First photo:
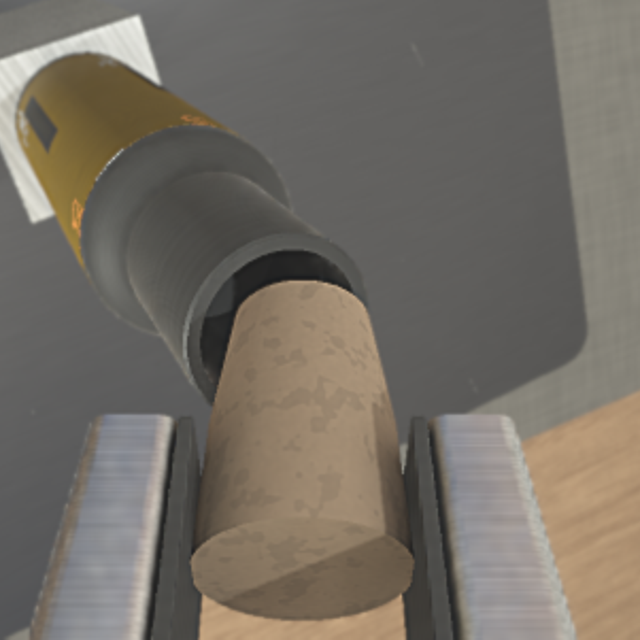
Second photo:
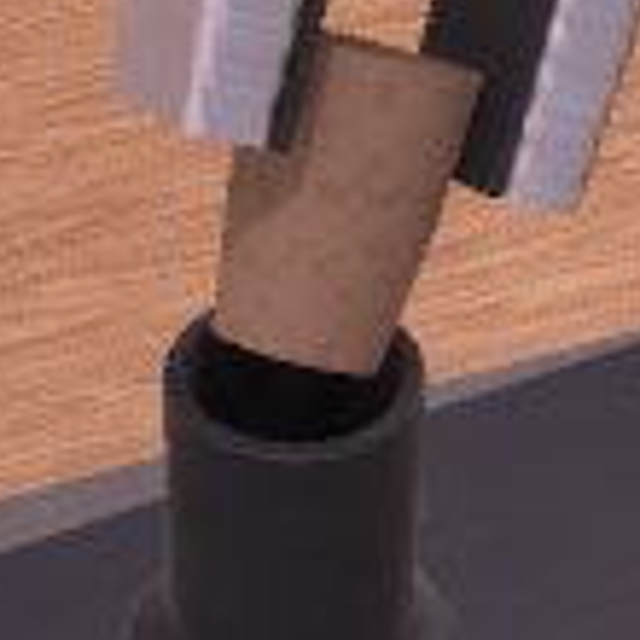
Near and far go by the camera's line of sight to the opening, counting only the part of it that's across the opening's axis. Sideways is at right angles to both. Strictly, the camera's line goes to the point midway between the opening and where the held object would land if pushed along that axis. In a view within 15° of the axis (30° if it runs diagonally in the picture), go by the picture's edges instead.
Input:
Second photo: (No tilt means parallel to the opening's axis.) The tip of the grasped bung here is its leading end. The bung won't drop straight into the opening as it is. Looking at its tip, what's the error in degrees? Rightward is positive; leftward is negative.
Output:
-13°
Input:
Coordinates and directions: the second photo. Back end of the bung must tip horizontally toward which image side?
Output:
Left
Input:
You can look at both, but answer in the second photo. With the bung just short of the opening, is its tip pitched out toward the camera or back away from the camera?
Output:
Out toward the camera
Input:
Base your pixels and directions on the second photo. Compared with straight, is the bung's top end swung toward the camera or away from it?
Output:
The top end is swung away from the camera.
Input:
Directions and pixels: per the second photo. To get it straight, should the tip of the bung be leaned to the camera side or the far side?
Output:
Lean it 33° to the far side.
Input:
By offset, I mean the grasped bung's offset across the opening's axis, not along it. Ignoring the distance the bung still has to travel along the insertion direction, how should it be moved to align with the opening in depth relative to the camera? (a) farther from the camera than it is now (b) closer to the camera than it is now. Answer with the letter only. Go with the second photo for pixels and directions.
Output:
a
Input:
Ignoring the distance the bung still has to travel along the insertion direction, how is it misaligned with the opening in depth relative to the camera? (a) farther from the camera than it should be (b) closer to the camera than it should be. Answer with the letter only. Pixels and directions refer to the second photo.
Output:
b
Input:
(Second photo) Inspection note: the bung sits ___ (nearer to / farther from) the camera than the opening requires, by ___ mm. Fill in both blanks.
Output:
Nearer to, 2.5 mm
